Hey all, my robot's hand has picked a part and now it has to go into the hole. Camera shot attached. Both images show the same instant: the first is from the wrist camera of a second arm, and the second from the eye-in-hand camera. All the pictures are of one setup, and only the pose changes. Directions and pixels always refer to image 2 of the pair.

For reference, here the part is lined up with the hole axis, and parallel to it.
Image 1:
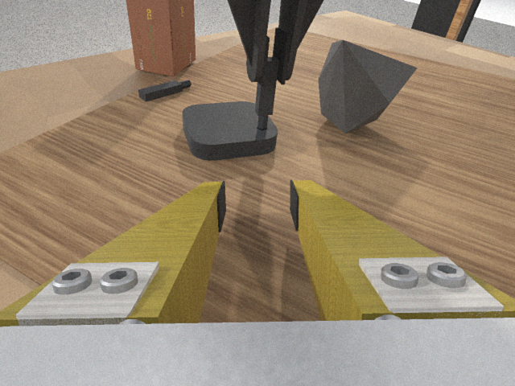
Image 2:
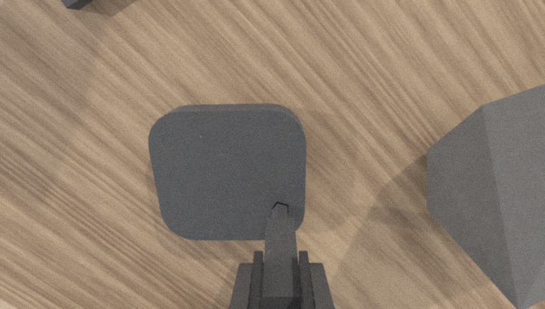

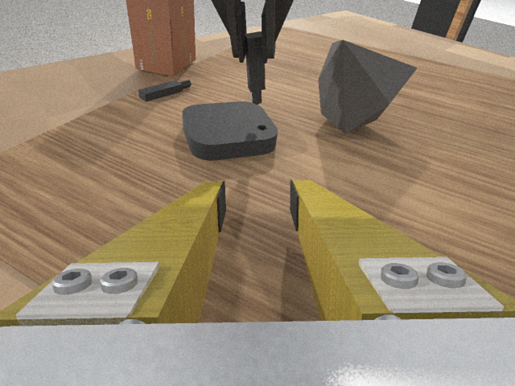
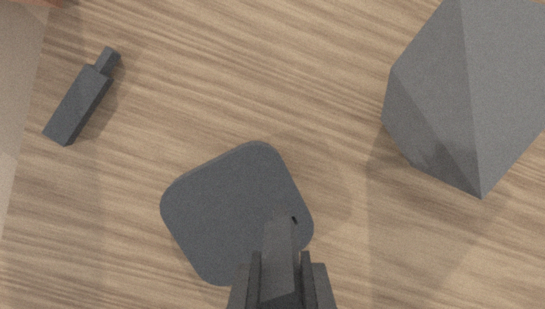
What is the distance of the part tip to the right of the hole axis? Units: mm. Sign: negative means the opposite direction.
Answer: -2
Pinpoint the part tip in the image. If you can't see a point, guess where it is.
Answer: [280, 210]
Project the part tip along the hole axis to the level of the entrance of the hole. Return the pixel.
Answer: [277, 199]

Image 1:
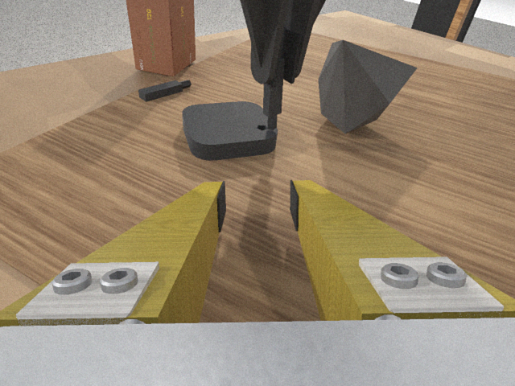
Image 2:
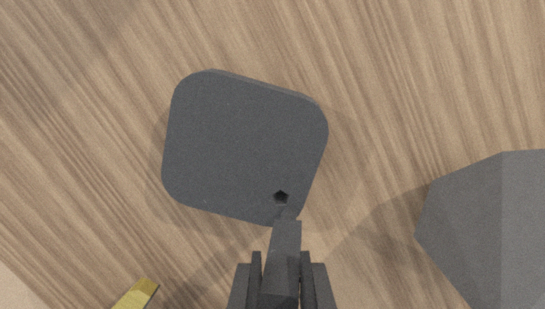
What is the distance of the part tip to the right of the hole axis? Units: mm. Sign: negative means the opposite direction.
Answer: 3
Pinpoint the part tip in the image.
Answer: [289, 212]
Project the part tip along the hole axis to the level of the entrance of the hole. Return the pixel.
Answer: [289, 210]
